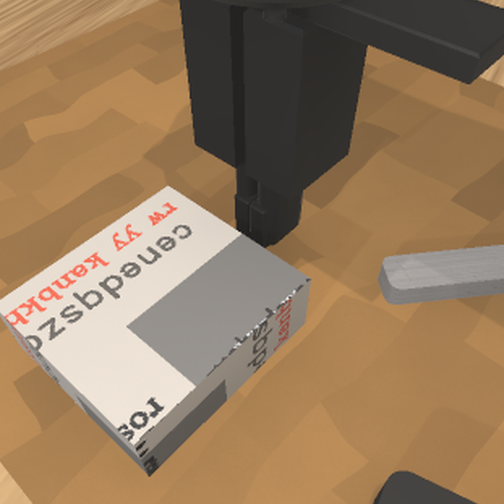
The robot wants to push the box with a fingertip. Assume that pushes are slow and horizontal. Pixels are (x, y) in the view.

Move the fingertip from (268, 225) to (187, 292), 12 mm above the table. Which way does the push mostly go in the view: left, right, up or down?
left

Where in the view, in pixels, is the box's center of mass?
(159, 314)

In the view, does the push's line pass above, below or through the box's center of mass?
Through it

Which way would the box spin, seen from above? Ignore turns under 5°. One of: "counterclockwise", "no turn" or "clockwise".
no turn
